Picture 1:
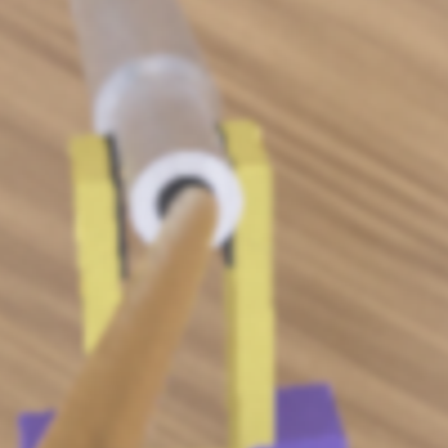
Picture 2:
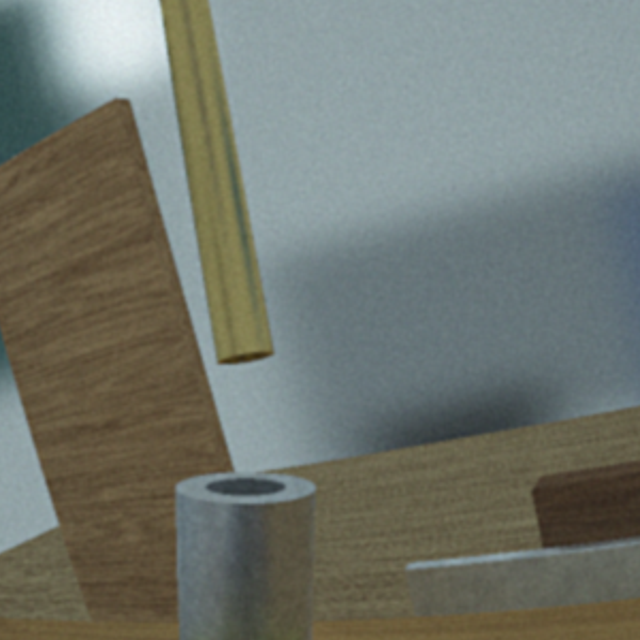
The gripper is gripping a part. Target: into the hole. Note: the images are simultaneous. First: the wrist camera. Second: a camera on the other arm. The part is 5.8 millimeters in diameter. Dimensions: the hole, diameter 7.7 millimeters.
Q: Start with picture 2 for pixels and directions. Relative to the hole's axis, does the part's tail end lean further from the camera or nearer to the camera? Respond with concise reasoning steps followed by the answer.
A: If it were straight, the part would be seen about 87° from end-on
It's seen about 100° from end-on
Its tail end leans 100 - 87 = 13° further from the camera, so its tip points nearer to the camera
Answer: Further
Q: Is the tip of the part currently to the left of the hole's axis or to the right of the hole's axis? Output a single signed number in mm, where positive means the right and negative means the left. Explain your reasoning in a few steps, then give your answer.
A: Tip at [245, 358], hole at [245, 486]
Gap along the axis ≈ 12.0 mm
Pushed straight in, it lands at [245, 478]
Its miss has a component of 0.1 px to the right
Scale that way ≈ 10.27 px/mm
Offset = 0.1 / 10.27 = 0.0 mm
Answer: 0.0
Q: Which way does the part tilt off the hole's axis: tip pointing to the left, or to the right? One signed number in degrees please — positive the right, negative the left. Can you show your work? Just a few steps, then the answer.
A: Tip at [245, 358]
30 mm back along its center line: [199, 90]
If it were straight, that would be at [245, 59]
The difference has a component of 48.3 px to the left
At about 9.6 px/mm, that's 48.3 / 9.6 = 5.0 mm
Its tail end leans asin(5.0 / 30) = 10° that way, so its tip points to the right
Answer: 10
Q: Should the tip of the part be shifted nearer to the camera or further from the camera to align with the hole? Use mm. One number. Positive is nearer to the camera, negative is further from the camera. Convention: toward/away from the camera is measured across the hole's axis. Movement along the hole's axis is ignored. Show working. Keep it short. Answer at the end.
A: Picture 2: tip at [245, 358], hole at [245, 486]
Picture 1: tip at [196, 213], hole at [186, 204]
Let g be the gap along the axis, d the offset away from picture 2's camera, and s the offset to the right in picture 2
s ≈ 0.0 mm
In picture 2 it looks 12.5 mm out along the axis: 0.98 g + 0.22 d = 12.5
In picture 1 it looks 1.3 mm out along the axis: 0.38 g - 0.9 d + 0.2 s = 1.3
Solving: g = 11.9 mm, d = 3.6 mm
Answer: 3.6
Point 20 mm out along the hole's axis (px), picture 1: [206, 269]
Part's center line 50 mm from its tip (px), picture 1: [156, 304]
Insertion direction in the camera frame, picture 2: [0.00, 1.00, 0.08]
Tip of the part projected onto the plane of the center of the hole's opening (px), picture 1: [184, 176]
